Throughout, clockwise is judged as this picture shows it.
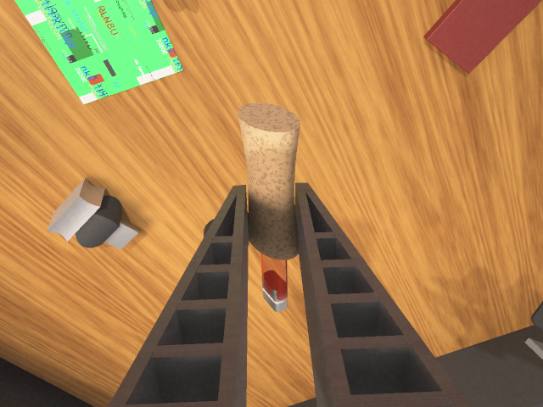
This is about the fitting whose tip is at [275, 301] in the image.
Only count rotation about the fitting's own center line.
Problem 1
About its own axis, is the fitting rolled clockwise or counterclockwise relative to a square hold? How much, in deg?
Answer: Counterclockwise, 30 degrees
